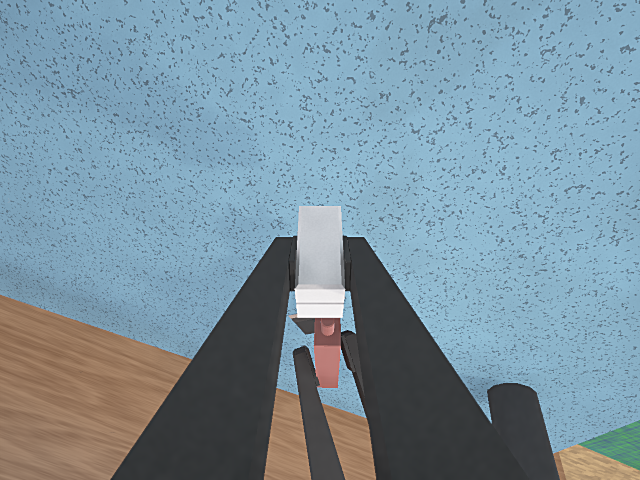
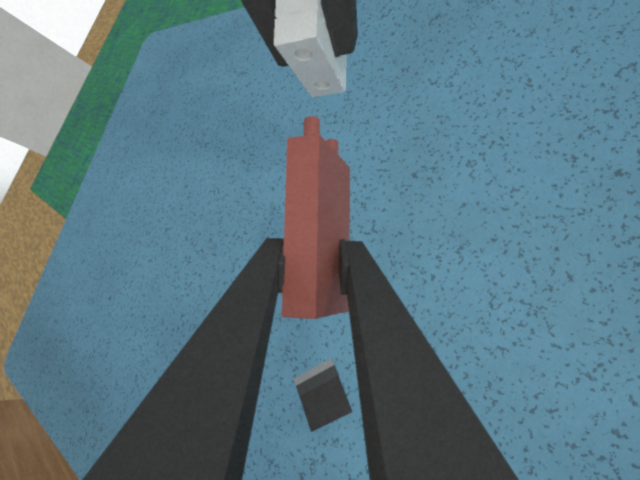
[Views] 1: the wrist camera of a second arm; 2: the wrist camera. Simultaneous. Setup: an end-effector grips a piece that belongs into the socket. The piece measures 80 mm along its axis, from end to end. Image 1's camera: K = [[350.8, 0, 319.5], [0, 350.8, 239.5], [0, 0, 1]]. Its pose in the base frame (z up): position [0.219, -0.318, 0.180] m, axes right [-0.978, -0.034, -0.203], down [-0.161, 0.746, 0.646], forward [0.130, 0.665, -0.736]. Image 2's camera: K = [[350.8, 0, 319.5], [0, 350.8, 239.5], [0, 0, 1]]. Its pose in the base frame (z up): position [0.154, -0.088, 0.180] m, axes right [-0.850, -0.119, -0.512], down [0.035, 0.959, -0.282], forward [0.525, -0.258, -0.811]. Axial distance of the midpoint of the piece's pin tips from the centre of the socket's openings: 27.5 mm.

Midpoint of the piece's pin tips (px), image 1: (328, 299)
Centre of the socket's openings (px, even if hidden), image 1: (320, 274)
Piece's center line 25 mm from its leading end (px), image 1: (327, 321)
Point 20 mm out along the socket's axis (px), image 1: (320, 297)
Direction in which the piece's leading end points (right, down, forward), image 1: [-0.02, -0.63, -0.78]
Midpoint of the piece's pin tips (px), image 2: (322, 131)
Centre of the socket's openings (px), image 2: (313, 71)
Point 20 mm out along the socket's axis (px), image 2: (311, 113)
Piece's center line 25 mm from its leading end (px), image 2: (321, 185)
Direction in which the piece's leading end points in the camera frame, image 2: [0.02, -0.99, 0.13]
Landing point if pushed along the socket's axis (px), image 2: (324, 73)
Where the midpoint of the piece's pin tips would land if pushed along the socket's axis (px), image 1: (329, 269)

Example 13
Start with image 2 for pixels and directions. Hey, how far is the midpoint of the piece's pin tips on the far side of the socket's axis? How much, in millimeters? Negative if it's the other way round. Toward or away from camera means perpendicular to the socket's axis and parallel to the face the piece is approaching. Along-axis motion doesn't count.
1.2

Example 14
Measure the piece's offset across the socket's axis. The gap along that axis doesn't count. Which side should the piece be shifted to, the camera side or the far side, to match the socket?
The camera side, 1.2 mm.

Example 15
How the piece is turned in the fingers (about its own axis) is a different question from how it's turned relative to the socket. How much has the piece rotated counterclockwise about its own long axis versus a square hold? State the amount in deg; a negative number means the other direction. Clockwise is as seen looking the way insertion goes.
23

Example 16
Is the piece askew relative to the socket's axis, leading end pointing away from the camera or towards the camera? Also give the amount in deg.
1° away

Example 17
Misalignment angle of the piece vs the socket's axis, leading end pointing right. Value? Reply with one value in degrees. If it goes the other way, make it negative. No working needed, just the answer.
-1

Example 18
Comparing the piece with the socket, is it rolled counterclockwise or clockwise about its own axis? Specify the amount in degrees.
2° counterclockwise

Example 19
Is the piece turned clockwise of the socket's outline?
No.

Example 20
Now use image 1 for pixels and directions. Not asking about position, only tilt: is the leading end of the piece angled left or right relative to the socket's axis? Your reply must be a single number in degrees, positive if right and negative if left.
-1
